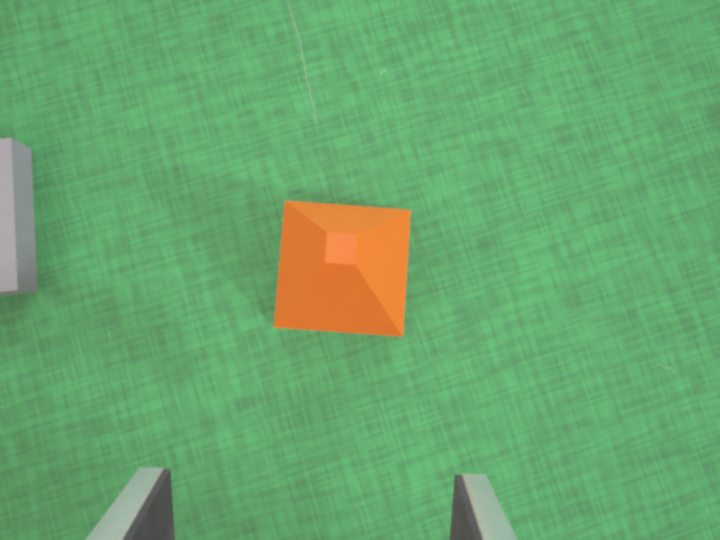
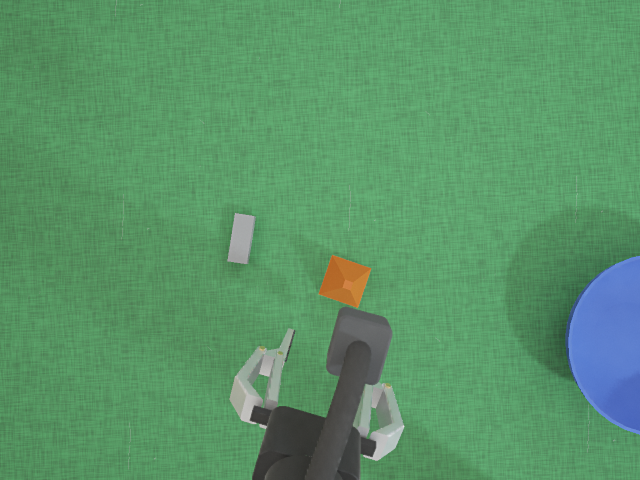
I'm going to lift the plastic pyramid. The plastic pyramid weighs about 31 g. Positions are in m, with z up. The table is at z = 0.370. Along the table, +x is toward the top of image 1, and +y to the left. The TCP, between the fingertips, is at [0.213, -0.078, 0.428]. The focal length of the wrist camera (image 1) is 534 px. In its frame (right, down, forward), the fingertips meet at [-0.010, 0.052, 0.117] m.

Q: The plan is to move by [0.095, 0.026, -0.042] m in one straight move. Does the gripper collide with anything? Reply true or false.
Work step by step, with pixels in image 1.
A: Path of the gripper's tip: [313, 508] to [242, 150]
Height above the table: 0.058 m to 0.016 m
After 0.066 m, a finger hits the plastic pyramid at [372, 292].
Answer: true

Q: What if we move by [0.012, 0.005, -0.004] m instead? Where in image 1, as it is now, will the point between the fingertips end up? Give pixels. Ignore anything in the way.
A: [294, 450]

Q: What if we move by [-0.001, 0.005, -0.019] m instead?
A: [298, 487]

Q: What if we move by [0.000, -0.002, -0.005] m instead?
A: [324, 501]
